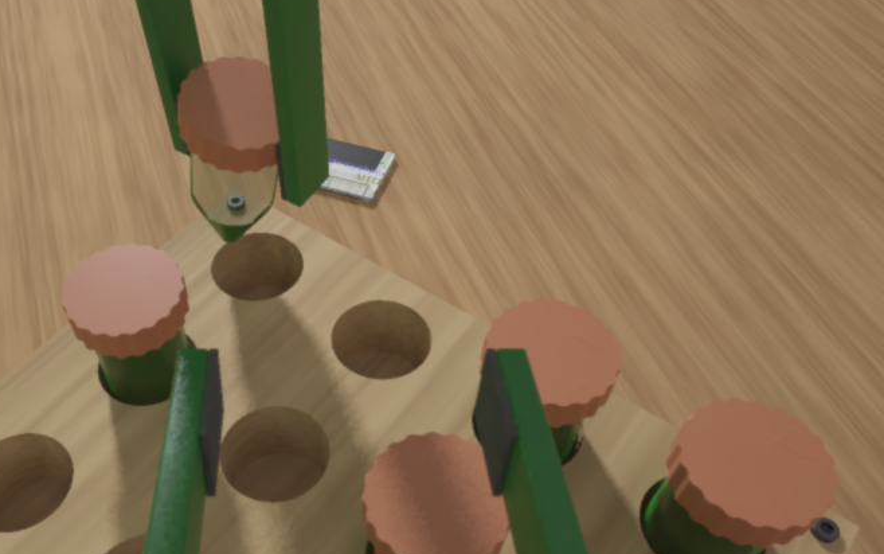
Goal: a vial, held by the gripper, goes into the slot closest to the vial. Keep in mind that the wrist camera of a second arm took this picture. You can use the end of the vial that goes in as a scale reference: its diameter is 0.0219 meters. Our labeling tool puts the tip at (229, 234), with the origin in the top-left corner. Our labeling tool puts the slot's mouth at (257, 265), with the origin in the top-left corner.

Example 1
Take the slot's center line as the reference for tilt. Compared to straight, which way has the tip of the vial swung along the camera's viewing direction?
Away from the camera
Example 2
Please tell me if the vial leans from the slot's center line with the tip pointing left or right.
left
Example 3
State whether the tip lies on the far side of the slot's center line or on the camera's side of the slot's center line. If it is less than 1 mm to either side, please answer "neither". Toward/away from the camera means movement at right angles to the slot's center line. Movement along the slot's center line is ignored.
far side
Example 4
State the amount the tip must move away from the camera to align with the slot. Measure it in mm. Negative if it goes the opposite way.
-10.5
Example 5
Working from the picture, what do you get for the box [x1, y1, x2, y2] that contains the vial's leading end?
[219, 226, 239, 242]
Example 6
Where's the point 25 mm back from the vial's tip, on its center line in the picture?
(234, 176)
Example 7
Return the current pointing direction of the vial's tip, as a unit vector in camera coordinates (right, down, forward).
[-0.13, 0.44, 0.89]
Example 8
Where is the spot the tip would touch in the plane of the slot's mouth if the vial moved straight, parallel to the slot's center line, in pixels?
(230, 241)
